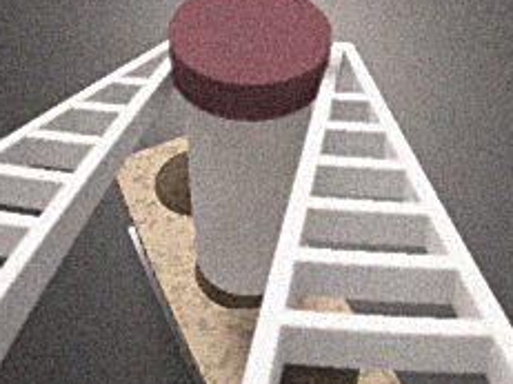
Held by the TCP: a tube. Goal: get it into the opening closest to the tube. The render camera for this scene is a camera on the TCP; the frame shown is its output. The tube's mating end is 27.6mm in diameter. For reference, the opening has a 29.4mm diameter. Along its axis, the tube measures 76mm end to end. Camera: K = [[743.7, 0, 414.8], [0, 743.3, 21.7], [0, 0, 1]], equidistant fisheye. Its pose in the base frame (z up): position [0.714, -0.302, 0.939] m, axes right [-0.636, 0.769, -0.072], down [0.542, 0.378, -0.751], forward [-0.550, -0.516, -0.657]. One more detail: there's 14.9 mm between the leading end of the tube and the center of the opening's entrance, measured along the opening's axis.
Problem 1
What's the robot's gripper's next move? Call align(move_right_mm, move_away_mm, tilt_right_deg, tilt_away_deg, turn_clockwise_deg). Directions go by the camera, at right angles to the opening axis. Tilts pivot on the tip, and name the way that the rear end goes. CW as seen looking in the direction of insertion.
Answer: align(-1.7, 6.6, -6, 1, 0)

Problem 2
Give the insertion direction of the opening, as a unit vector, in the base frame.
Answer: [0.13, -0.04, -0.99]

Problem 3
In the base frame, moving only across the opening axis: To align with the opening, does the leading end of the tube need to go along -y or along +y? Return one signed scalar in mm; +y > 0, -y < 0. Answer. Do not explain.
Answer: -7

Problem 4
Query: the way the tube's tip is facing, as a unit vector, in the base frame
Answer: [0.22, -0.12, -0.97]
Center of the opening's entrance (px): (244, 267)
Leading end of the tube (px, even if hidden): (247, 254)
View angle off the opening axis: 35.1 degrees
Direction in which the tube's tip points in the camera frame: [-0.16, 0.80, 0.58]
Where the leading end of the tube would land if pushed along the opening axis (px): (253, 284)
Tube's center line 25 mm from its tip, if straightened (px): (235, 196)
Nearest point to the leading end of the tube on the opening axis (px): (237, 236)
